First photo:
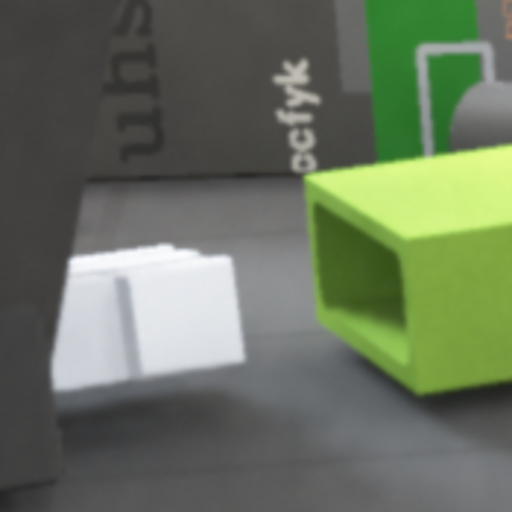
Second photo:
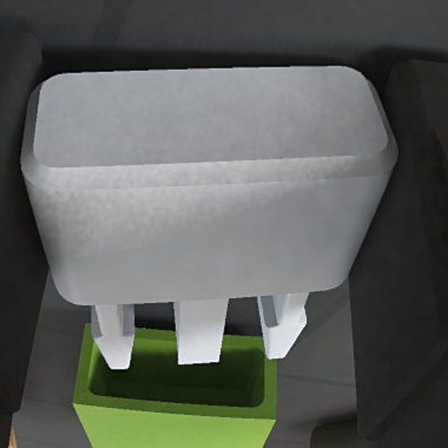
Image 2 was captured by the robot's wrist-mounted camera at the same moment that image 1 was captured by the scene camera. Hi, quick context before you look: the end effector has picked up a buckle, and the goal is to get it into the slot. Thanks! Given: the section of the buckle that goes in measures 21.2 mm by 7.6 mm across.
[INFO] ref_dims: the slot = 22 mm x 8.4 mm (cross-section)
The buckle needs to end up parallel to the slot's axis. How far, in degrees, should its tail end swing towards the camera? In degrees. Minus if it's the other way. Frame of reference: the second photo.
0
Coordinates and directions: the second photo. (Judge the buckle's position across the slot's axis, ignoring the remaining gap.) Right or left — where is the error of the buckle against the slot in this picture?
Right
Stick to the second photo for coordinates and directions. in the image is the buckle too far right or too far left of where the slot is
too far right
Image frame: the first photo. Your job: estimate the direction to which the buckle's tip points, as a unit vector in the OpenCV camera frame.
[0.94, -0.18, 0.28]
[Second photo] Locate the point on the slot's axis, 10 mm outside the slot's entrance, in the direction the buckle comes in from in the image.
(177, 340)
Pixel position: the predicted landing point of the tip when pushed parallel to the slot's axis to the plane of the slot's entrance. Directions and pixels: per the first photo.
(352, 281)
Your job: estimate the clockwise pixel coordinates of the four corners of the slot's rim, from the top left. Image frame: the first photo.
(311, 198), (401, 254), (410, 369), (320, 306)
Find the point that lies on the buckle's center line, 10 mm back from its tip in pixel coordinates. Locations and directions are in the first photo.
(72, 323)
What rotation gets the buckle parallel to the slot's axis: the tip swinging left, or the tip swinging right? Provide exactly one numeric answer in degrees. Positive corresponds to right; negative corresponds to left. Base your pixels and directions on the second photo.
0
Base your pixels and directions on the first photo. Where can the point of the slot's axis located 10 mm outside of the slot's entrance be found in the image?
(229, 300)
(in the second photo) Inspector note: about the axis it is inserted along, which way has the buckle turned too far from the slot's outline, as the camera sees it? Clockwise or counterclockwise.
counterclockwise
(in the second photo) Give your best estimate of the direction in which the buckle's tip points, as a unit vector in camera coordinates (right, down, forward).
[-0.07, 0.68, 0.73]
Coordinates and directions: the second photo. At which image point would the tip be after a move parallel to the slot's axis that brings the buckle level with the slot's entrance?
(192, 370)
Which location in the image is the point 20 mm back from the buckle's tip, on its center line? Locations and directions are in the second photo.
(202, 233)
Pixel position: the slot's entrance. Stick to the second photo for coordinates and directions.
(177, 371)
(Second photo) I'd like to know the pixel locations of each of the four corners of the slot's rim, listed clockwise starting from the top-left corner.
(94, 333), (265, 347), (264, 408), (85, 394)
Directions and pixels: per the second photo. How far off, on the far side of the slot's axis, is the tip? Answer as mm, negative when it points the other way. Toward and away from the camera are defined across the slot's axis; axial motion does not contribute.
0.3
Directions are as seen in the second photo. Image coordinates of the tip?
(195, 333)
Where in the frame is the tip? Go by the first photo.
(204, 303)
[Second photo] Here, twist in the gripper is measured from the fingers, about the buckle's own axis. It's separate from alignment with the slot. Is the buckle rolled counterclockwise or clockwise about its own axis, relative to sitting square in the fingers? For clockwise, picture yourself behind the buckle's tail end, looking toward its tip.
counterclockwise
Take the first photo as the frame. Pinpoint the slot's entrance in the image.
(359, 281)
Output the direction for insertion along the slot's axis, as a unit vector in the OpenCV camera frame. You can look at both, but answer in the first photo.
[0.94, -0.18, 0.28]
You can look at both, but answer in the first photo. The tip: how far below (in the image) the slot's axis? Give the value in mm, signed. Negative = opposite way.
-0.1
